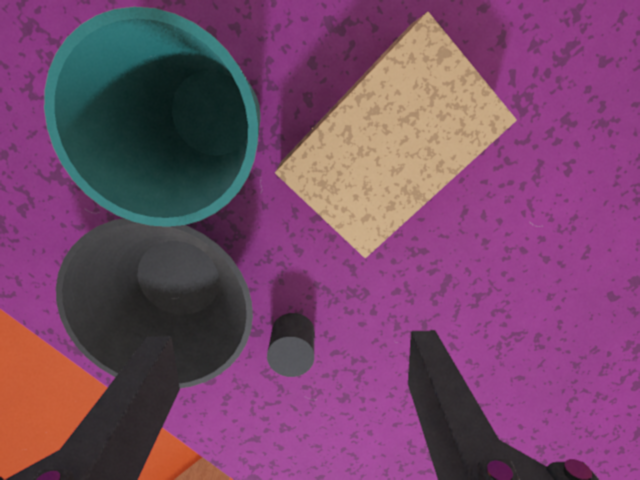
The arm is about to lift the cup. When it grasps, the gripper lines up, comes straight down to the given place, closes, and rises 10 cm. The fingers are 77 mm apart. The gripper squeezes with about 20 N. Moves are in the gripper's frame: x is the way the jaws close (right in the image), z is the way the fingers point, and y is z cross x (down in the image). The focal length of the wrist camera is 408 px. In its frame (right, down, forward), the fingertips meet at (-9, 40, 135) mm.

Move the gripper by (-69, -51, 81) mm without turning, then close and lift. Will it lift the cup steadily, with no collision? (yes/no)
no

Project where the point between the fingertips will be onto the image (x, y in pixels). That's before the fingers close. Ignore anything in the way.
(152, 168)

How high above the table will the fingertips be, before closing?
53 mm
